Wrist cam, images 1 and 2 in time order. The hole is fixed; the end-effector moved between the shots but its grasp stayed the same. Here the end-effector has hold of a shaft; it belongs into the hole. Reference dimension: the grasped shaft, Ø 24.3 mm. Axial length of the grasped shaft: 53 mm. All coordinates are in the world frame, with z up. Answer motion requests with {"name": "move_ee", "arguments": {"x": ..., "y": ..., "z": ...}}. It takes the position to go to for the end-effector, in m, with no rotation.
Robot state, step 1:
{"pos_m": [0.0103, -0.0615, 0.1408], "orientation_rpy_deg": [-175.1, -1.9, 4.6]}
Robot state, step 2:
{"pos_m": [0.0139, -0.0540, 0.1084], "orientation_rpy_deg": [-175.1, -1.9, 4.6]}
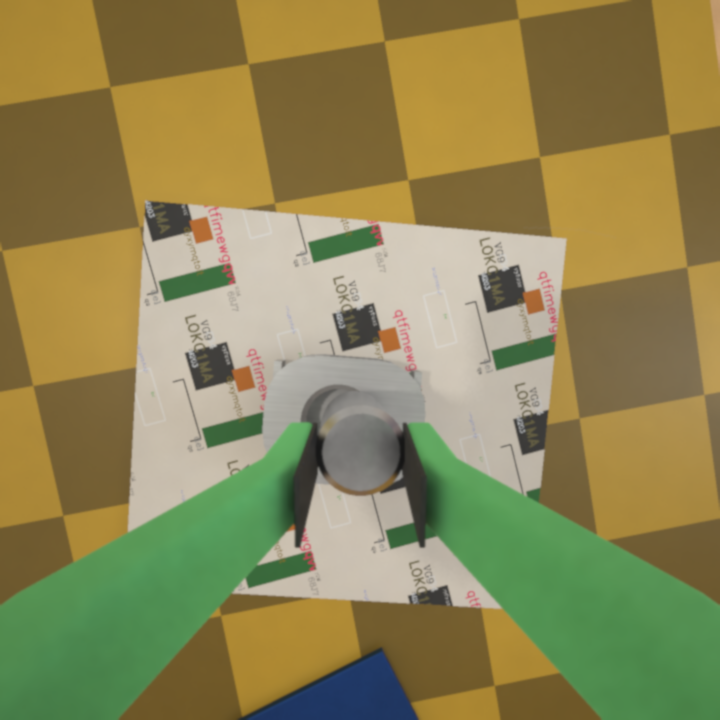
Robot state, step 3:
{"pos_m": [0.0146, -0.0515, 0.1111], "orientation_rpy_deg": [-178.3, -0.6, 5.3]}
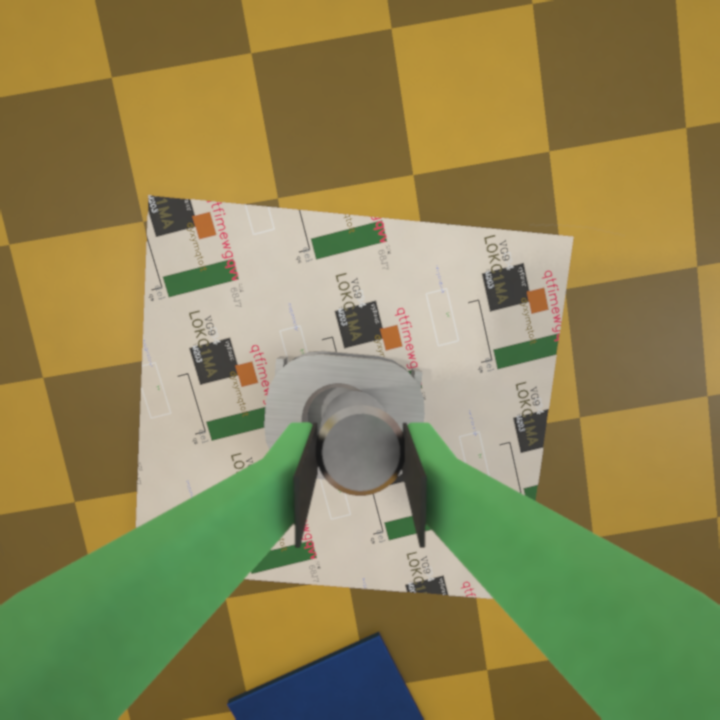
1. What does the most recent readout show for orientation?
[-178.3, -0.6, 5.3]
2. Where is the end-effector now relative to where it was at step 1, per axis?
[0.0043, 0.0100, -0.0297]
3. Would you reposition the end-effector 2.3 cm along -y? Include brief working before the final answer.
Now at [0.0146, -0.0515, 0.1111]
Move by [0.0000, -0.0230, 0.0000]
x: 0.0146 + 0.0000 = 0.0146
y: -0.0515 - 0.0230 = -0.0745
z: 0.1111 + 0.0000 = 0.1111
Answer: {"name": "move_ee", "arguments": {"x": 0.0146, "y": -0.0745, "z": 0.1111}}
